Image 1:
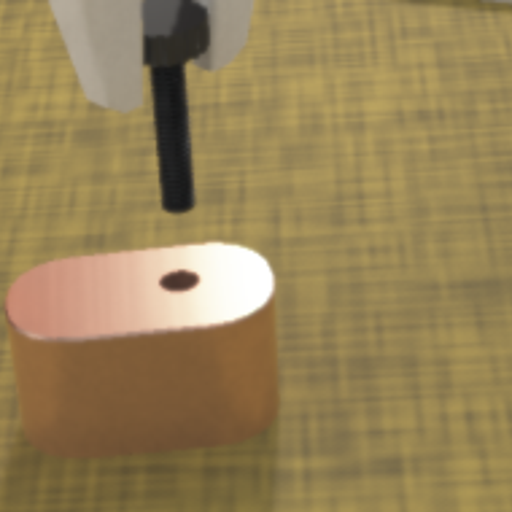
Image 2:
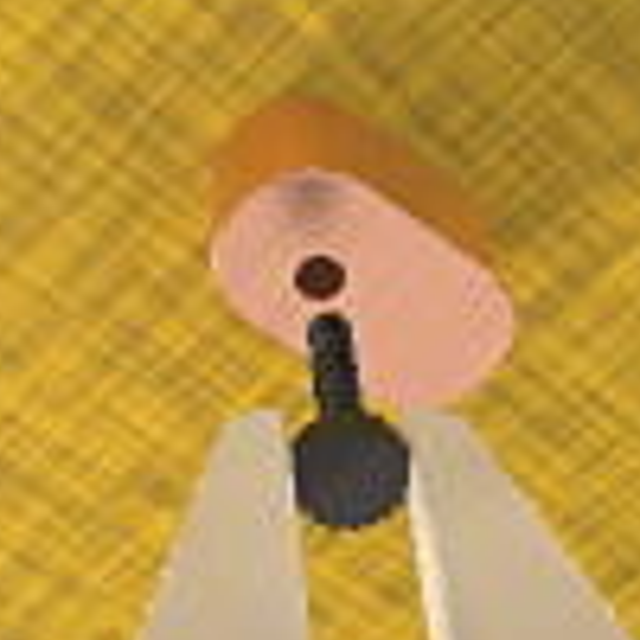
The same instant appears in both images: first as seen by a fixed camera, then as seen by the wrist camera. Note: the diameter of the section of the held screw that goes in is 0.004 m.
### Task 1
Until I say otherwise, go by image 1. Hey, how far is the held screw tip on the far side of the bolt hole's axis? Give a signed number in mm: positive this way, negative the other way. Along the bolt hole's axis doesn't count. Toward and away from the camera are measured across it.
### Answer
-1
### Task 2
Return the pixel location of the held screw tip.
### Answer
(178, 205)
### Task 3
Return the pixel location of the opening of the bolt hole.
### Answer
(179, 281)
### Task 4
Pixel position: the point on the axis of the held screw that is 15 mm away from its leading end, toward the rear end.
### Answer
(168, 82)
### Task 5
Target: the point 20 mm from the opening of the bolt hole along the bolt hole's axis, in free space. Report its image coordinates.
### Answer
(166, 124)
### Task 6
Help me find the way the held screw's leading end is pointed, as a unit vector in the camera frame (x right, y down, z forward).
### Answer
[0.10, 0.74, 0.66]
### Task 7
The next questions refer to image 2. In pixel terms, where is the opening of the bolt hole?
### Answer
(320, 278)
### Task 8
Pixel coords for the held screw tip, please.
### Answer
(328, 328)
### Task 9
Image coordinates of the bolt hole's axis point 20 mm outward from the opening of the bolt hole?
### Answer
(337, 399)
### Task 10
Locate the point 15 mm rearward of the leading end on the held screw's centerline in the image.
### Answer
(342, 426)
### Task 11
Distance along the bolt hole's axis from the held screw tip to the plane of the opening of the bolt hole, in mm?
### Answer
10 mm
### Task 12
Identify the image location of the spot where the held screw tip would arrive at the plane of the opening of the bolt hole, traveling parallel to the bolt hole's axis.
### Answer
(320, 270)
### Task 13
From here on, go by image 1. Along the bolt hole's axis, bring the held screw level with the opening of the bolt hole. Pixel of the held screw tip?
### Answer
(184, 283)
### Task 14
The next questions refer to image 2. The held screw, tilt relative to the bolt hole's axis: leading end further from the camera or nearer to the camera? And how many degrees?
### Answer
0°
